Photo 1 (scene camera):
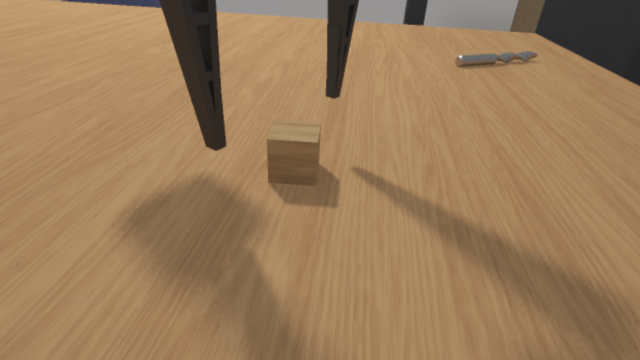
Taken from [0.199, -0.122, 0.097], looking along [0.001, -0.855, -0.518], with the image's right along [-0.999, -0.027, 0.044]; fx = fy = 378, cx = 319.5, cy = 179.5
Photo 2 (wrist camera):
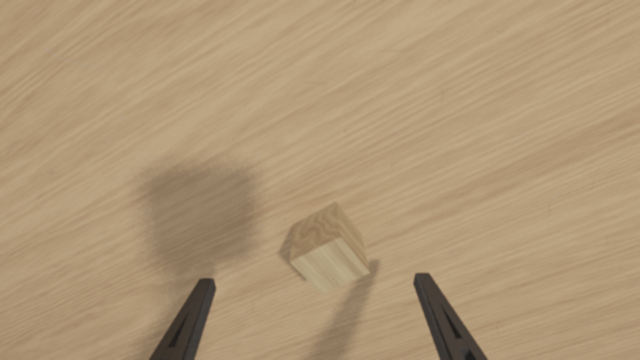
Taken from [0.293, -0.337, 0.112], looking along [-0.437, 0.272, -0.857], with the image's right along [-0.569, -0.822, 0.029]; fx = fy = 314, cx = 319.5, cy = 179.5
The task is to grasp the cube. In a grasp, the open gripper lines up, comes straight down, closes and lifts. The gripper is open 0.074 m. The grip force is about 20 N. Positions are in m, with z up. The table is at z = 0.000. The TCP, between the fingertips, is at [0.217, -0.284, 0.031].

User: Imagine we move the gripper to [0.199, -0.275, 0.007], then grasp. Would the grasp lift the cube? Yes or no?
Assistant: No
